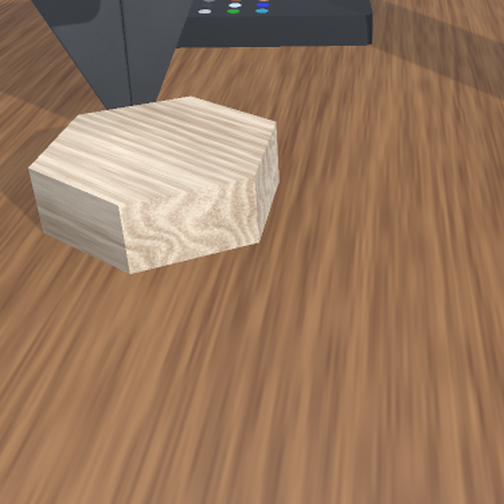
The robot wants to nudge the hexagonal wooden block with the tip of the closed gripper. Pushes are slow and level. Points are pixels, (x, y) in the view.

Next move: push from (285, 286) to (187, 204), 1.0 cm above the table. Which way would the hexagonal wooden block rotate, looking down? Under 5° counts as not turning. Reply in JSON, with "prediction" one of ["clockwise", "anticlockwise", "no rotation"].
{"prediction": "no rotation"}
